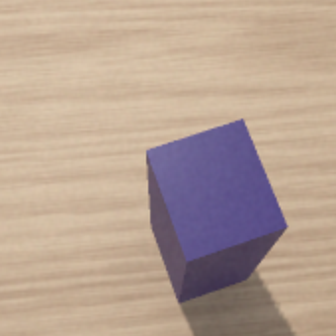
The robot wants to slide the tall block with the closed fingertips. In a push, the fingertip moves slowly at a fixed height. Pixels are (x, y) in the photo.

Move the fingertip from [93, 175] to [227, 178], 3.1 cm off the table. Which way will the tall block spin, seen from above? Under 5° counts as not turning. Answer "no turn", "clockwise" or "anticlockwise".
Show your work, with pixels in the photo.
In the photo, it goes mostly right.
The center of mass is at [205, 226]. Projected to the push's height, it's at [204, 230].
The push's line passes above the center of mass.
Pushing right, above the center of mass, turns it clockwise.
Answer: clockwise
